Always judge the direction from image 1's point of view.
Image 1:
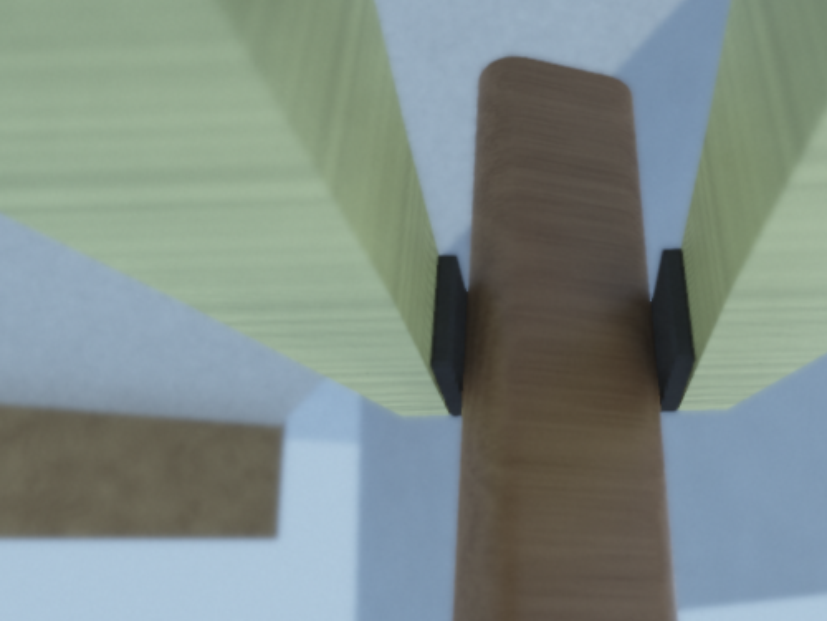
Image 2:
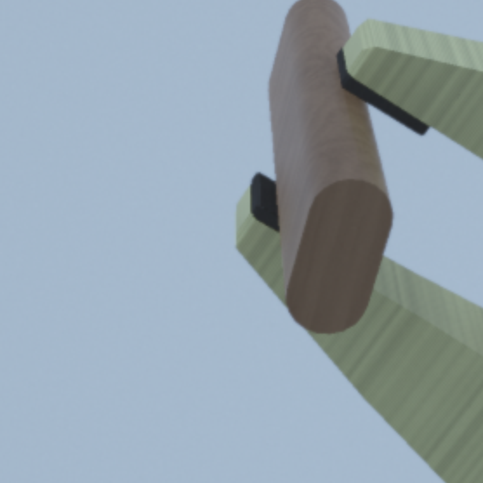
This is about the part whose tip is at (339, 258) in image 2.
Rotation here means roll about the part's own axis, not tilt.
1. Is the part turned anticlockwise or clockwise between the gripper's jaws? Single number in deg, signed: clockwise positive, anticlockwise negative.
18
